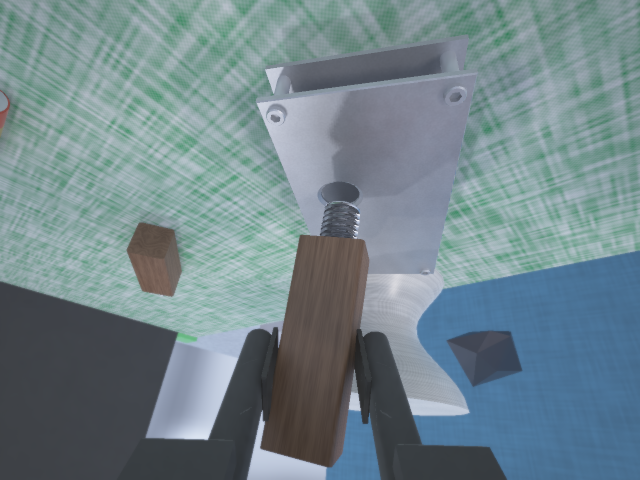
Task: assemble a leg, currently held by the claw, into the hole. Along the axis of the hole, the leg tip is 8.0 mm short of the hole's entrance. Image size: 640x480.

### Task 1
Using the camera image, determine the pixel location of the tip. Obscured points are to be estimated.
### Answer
[342, 209]

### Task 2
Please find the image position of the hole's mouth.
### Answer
[340, 196]

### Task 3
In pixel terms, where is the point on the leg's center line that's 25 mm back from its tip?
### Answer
[333, 264]

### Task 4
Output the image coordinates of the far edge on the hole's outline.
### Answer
[339, 208]

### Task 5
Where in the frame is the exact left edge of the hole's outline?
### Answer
[320, 195]

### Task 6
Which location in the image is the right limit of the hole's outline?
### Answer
[359, 197]

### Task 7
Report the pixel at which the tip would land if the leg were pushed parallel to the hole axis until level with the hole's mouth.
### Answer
[343, 194]

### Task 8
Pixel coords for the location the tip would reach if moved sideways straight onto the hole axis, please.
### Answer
[339, 211]

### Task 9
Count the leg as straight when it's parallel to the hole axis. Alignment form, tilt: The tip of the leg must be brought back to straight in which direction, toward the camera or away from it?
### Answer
The tip must be brought back 10° away from the camera.

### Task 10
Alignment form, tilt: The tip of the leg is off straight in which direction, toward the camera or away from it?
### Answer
The tip is off straight by 10° toward the camera.

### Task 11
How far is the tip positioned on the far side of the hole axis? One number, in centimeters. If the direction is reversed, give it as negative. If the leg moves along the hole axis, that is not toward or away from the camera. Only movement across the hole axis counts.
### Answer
-0.2

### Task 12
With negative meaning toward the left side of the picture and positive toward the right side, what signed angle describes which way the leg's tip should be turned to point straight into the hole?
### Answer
-5°

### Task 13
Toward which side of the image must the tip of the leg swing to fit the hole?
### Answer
Left
